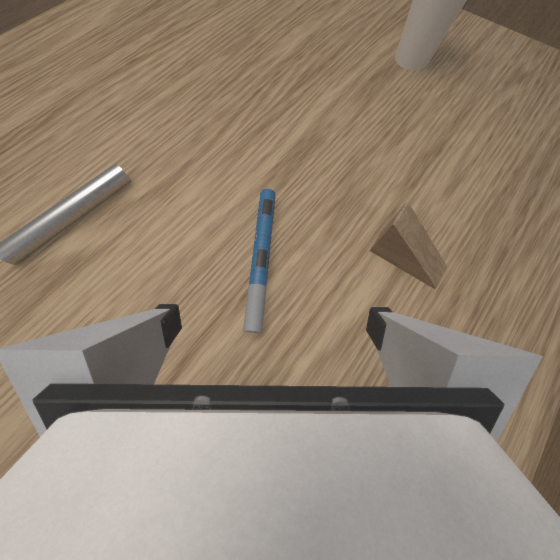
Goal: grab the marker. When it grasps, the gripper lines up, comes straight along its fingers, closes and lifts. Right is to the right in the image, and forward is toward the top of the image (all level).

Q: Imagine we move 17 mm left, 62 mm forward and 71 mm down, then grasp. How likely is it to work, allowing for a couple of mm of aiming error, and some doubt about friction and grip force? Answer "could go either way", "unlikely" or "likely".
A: unlikely

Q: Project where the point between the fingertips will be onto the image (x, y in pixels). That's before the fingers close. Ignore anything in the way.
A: [255, 258]

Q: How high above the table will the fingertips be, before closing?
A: 26 mm
